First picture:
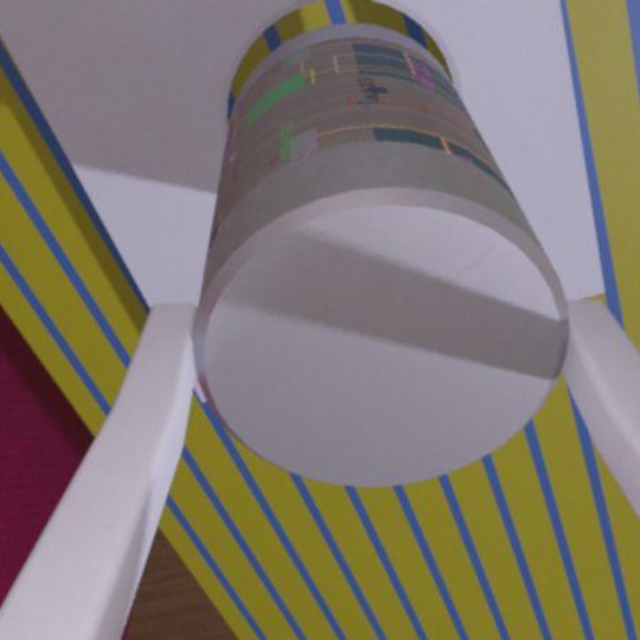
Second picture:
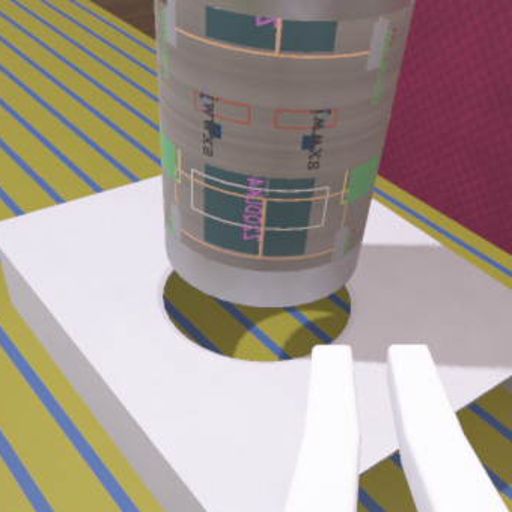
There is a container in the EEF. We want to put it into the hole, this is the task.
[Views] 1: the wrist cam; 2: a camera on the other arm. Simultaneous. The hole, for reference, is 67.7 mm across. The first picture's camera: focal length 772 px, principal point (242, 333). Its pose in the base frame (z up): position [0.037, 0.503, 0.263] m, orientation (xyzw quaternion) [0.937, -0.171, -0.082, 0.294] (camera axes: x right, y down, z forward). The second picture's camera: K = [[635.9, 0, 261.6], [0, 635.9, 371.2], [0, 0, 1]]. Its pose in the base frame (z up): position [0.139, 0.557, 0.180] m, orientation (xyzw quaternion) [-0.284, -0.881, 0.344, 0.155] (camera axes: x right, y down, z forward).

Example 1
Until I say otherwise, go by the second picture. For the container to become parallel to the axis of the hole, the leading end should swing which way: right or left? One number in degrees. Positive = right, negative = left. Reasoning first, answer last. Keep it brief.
Leading end at (262, 250)
50 mm back along its center line: (274, 101)
If it were straight, that would be at (275, 102)
The difference has a component of 1.1 px left
At about 3.56 px/mm, that's 1.1 / 3.56 = 0.3 mm
Its back end leans asin(0.3 / 50) = 0° that way
Answer: 0
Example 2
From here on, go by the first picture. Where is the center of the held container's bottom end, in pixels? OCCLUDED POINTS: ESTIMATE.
(343, 142)
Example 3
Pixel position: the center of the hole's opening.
(339, 119)
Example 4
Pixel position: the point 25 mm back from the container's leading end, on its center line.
(349, 179)
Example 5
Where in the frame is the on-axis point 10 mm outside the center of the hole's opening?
(341, 131)
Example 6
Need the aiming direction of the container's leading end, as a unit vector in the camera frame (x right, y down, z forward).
[0.05, -0.58, 0.81]
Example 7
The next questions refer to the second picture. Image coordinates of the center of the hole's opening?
(258, 293)
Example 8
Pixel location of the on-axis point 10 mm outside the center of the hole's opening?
(260, 270)
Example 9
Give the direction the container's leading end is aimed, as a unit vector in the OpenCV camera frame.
[-0.07, 0.70, 0.71]
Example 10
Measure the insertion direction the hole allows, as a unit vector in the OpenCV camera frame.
[-0.08, 0.69, 0.71]
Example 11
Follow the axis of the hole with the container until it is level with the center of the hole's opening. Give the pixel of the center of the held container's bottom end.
(258, 293)
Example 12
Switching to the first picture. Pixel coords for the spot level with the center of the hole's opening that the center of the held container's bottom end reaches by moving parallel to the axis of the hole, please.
(339, 118)
